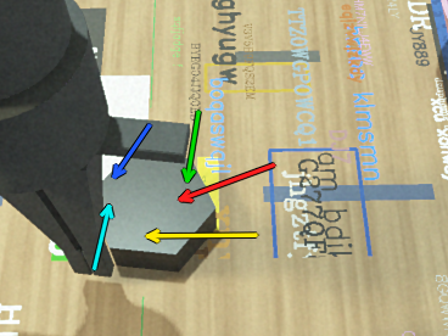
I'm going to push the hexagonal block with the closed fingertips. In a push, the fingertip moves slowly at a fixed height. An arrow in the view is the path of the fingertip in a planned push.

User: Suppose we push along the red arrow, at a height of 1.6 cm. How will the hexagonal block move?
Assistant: It slides along with almost no turn.
